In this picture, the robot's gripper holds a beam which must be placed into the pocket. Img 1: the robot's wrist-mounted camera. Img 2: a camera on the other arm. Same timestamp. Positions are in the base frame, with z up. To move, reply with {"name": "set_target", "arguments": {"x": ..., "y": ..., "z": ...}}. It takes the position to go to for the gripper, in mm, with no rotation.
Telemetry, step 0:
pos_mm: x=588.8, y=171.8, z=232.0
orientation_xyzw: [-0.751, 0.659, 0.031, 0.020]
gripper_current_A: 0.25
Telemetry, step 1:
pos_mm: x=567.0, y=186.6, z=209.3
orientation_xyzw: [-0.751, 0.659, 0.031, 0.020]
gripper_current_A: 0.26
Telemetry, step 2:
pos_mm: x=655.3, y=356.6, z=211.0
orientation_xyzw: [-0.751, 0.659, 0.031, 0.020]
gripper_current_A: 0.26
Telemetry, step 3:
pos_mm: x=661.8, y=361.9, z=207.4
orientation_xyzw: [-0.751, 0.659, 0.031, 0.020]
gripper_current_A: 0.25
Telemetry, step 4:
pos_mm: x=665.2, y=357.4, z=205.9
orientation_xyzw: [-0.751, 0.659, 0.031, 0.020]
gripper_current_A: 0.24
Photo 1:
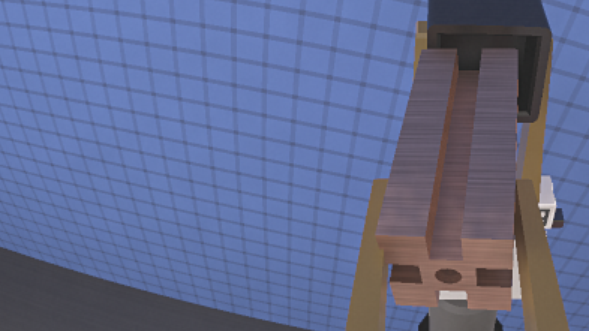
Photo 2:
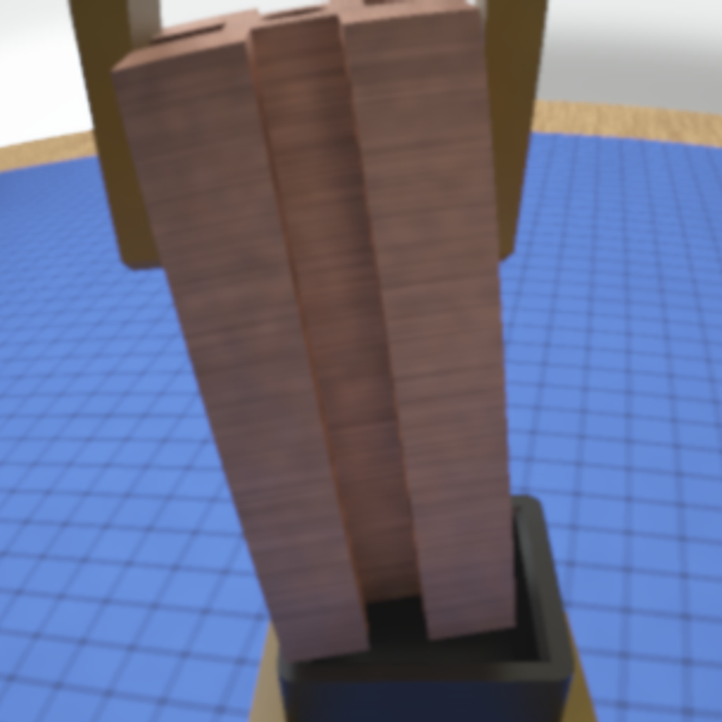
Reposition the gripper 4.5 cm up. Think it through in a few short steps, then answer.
Now at x=665.2, y=357.4, z=205.9
Move by x=0.0, y=0.0, z=45.0
x: 665.2 + 0.0 = 665.2
y: 357.4 + 0.0 = 357.4
z: 205.9 + 45.0 = 250.9
Answer: {"name": "set_target", "arguments": {"x": 665.2, "y": 357.4, "z": 250.9}}

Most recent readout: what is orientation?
[-0.751, 0.659, 0.031, 0.020]
